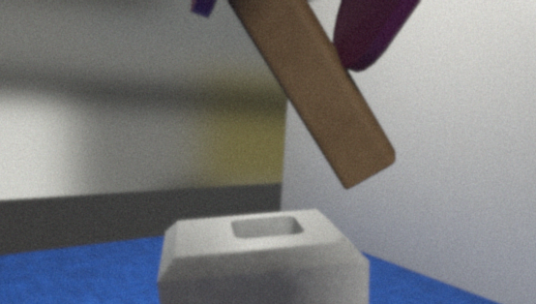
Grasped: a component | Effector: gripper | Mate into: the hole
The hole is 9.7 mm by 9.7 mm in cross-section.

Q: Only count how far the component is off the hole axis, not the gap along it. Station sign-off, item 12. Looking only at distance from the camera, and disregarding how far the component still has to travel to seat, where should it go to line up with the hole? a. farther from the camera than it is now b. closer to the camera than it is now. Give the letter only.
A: b
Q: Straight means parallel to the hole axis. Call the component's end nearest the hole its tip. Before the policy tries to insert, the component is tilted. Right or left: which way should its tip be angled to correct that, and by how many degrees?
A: Left, 31 degrees
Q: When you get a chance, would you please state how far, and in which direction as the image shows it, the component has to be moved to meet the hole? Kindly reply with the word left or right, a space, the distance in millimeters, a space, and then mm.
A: left 16 mm
